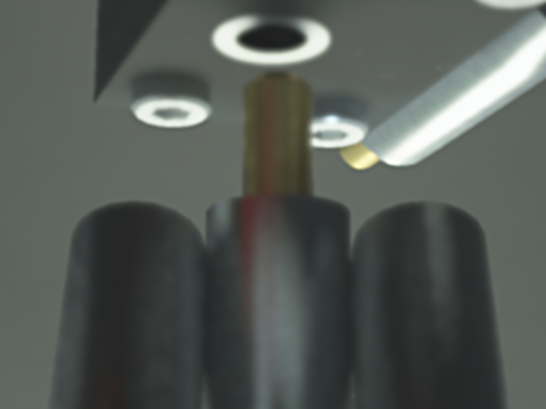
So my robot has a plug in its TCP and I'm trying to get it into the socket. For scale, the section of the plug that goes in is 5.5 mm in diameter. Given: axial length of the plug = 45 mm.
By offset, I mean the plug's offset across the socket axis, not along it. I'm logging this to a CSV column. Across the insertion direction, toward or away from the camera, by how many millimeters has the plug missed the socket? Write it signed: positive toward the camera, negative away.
-1.6
